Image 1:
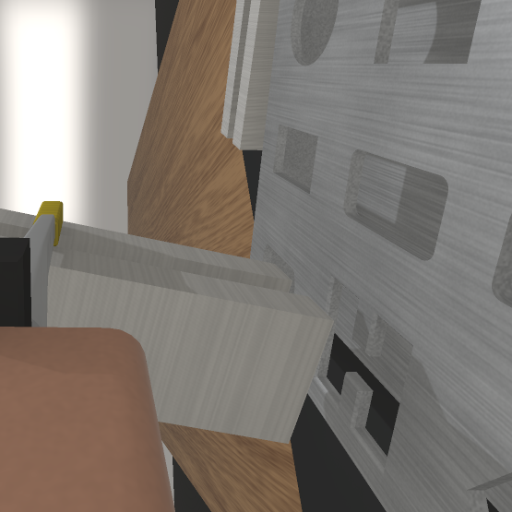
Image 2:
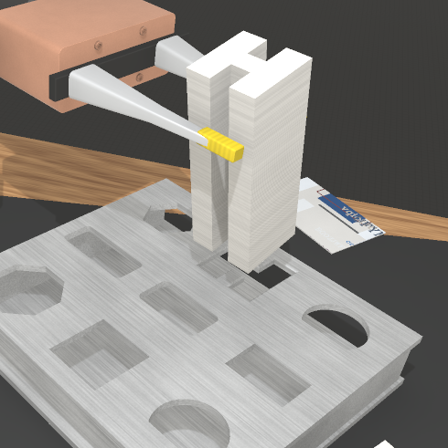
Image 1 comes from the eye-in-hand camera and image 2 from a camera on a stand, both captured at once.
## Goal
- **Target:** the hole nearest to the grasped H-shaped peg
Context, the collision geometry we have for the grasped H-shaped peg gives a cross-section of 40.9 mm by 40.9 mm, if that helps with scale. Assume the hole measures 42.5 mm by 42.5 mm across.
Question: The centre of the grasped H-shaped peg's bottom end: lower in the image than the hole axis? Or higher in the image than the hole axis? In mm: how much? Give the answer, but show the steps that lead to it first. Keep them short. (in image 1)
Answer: Tip at (280, 344), hole at (354, 364)
Gap along the axis ≈ 26.1 mm
Pushed straight in, it lands at (359, 344)
Its miss has a component of 19.7 px up in the image
Scale that way ≈ 3.24 px/mm
Offset = 19.7 / 3.24 = 6.1 mm
Final answer: higher, 6.1 mm
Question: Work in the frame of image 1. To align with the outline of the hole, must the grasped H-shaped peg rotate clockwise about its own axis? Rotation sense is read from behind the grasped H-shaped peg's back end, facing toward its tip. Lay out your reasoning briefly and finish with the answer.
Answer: Across its tip, its midline runs from (262, 397) to (300, 288)
Matched to the hole, that would run from (261, 396) to (301, 289)
So it's rolled about 2° counterclockwise
Final answer: yes
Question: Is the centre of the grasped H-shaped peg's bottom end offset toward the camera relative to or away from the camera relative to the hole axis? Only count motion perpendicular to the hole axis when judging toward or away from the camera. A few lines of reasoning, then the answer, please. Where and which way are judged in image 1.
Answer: Image 1: tip at (280, 344), hole at (354, 364)
Image 2: tip at (243, 237), hole at (246, 267)
Let g be the gap along the axis, d the offset away from image 1's camera, and s the offset downward in image 1
s ≈ -6.1 mm
In image 1 it looks 20.4 mm out along the axis: 0.87 g + 0.49 d + 0.01 s = 20.4
In image 2 it looks -4.8 mm across the axis (right is positive): 1.0 d - 0.01 s = -4.8
Solving: g = 26.3 mm, d = -4.9 mm
Final answer: toward
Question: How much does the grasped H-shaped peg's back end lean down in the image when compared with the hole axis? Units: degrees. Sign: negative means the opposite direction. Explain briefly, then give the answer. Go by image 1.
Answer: Tip at (280, 344)
50 mm back along its center line: (133, 316)
If it were straight, that would be at (128, 344)
The difference has a component of 26.6 px up in the image
At about 3.23 px/mm, that's 26.6 / 3.23 = 8.2 mm
Its back end leans asin(8.2 / 50) = 9° that way, so its tip points down in the image
Final answer: -9
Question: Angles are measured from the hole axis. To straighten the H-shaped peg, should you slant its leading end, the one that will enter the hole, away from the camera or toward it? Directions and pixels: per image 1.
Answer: toward
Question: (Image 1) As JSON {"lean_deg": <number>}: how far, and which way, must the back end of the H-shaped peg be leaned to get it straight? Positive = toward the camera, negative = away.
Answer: {"lean_deg": -7}
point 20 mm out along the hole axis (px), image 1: (295, 364)
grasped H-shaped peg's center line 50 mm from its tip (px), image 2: (245, 169)
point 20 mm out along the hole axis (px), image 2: (251, 241)
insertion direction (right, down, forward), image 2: [-0.05, 0.76, 0.65]
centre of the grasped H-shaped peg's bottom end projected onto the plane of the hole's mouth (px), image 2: (237, 272)
